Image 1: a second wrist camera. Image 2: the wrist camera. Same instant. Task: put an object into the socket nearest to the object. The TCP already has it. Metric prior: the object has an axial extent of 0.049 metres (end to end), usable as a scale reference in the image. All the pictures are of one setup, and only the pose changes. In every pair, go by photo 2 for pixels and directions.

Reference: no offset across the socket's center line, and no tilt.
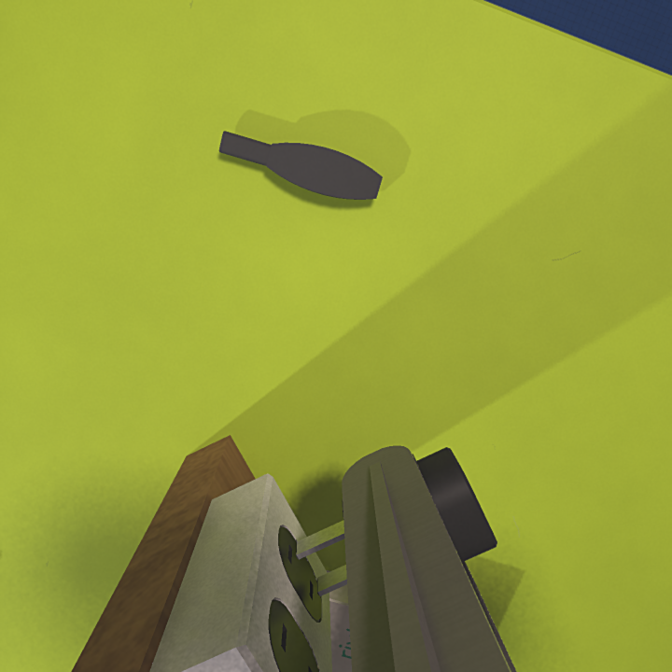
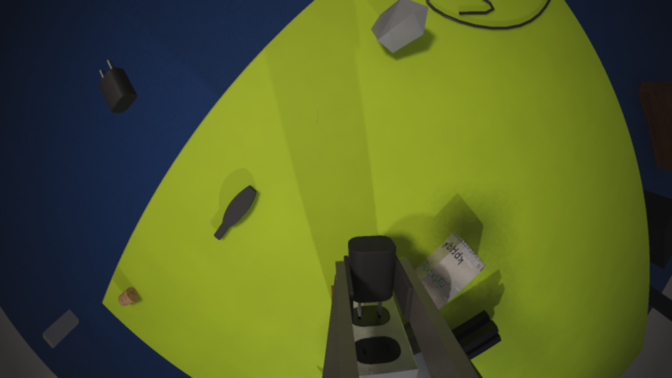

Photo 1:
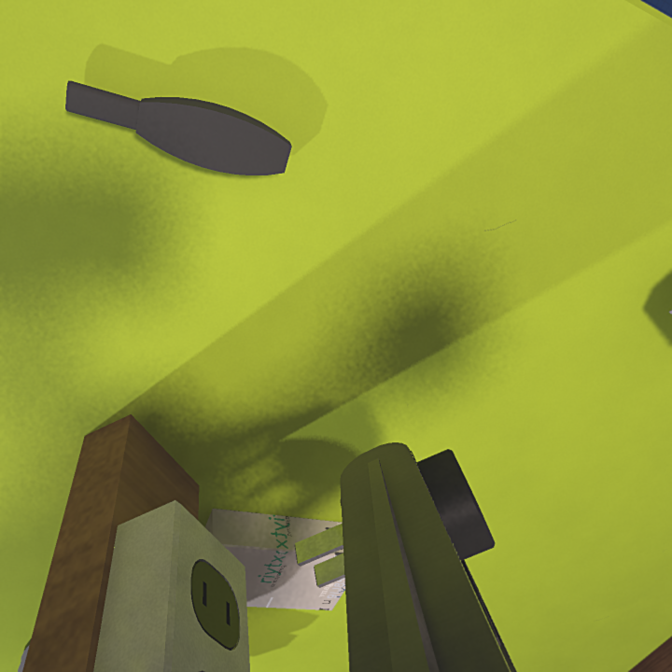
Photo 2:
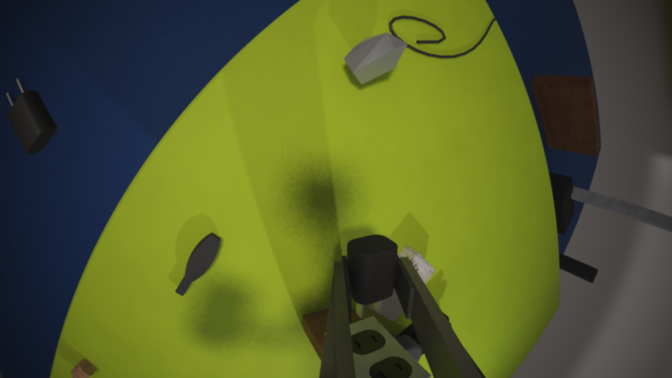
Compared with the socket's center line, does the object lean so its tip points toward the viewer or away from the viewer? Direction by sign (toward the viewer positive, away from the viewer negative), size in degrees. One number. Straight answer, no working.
0
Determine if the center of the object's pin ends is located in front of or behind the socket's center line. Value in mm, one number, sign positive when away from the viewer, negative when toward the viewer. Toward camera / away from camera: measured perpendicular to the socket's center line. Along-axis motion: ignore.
0.0
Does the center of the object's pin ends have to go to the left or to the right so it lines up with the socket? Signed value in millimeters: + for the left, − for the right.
0.0

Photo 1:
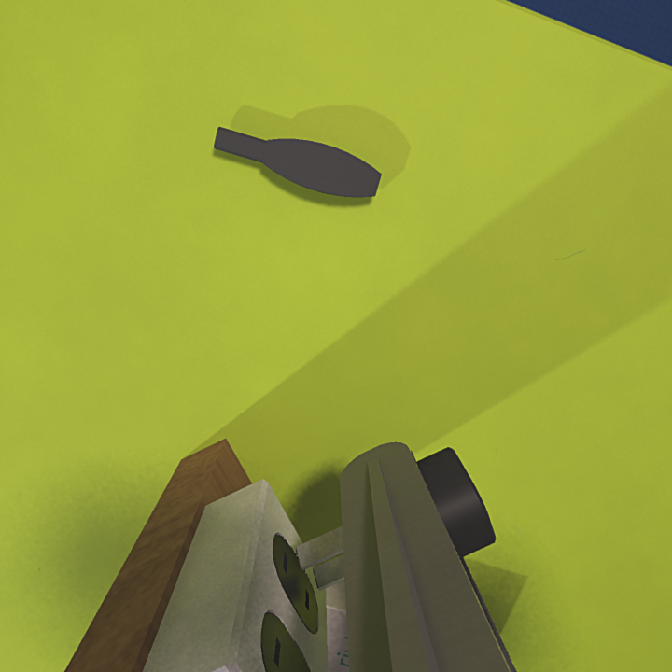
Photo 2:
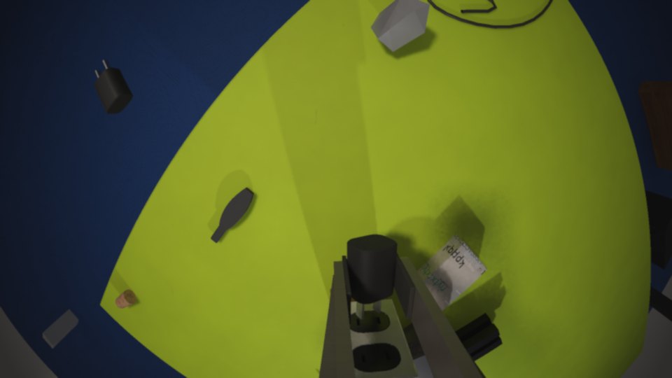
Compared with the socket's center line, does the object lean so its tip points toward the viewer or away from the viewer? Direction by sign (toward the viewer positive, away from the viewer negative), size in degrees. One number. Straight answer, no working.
+3
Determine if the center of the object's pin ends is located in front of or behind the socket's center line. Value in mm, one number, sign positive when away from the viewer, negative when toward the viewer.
+3.3
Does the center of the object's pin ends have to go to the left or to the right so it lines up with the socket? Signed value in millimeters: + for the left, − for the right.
-0.3
